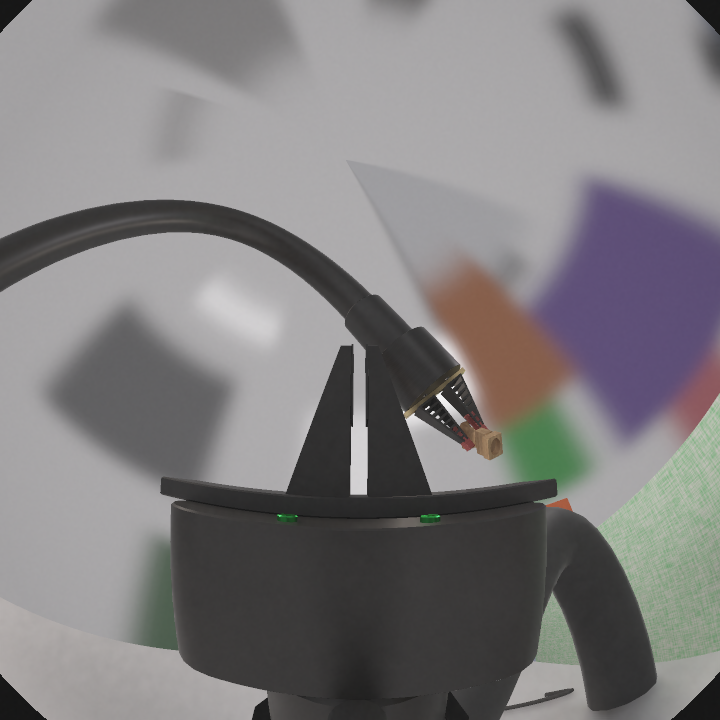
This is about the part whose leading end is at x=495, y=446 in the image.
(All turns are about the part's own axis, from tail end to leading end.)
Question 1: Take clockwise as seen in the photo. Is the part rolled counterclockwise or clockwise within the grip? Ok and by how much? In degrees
clockwise, 19°
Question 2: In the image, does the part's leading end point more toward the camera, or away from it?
toward
